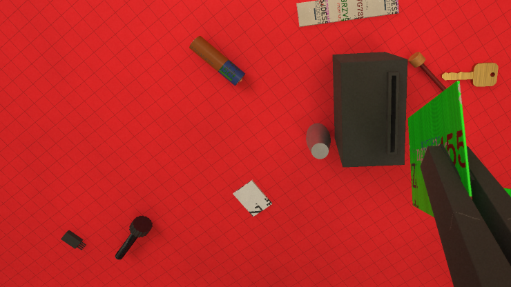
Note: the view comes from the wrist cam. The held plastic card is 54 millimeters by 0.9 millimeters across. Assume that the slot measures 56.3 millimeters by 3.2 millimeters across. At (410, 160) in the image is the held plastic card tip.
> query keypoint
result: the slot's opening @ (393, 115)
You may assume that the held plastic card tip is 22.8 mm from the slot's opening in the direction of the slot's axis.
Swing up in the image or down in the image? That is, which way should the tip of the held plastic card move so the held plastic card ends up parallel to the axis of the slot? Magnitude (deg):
up, 28°

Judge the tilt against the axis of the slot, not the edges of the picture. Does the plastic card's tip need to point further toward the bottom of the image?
No

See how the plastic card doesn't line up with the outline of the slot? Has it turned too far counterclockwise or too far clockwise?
clockwise

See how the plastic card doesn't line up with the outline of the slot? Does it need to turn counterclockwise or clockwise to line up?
counterclockwise

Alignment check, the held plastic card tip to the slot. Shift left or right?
left

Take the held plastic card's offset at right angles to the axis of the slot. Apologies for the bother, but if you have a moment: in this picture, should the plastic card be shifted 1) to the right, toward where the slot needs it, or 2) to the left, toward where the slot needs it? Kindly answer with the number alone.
2

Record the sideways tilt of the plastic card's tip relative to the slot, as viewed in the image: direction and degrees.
Right, 8°

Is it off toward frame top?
No

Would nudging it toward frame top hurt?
No

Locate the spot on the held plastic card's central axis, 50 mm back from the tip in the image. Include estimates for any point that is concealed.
(434, 157)

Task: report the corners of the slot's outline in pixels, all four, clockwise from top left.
(391, 75), (396, 75), (394, 152), (390, 152)

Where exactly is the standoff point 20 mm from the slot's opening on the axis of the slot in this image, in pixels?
(403, 124)

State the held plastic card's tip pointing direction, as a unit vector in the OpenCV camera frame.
[0.15, 0.26, 0.95]

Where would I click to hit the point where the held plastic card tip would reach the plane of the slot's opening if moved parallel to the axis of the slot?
(399, 145)
